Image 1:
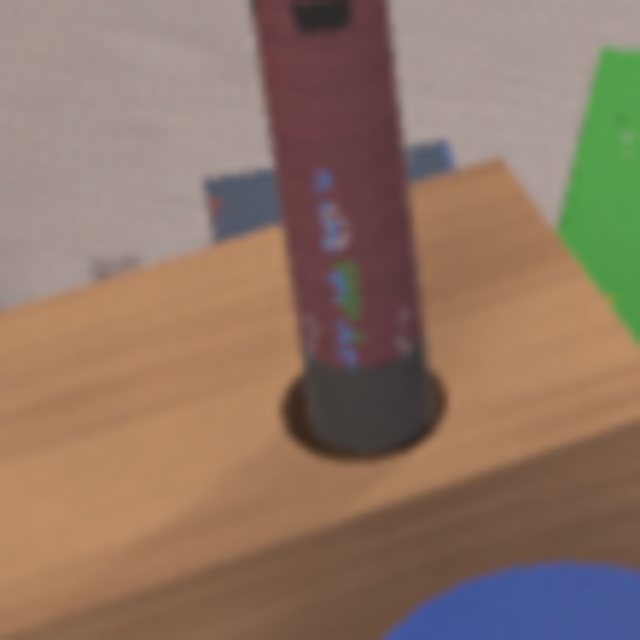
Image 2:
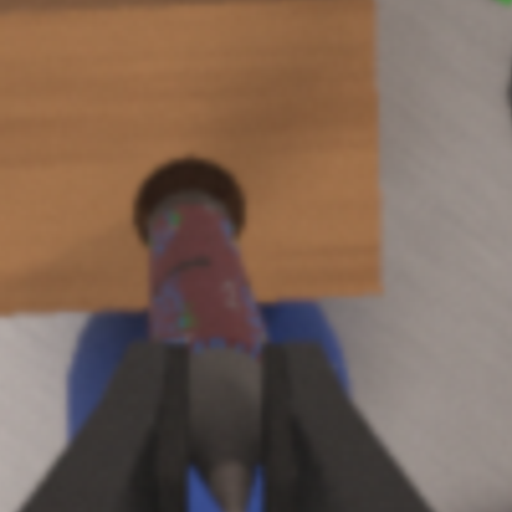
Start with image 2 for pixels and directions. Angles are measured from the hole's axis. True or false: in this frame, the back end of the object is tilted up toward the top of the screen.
True
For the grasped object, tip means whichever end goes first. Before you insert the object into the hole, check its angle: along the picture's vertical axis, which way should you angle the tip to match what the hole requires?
Up
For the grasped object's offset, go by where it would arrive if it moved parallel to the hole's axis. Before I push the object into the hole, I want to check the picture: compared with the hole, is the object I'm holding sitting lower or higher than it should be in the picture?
lower
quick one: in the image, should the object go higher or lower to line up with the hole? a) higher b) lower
a
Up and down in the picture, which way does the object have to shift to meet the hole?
Up
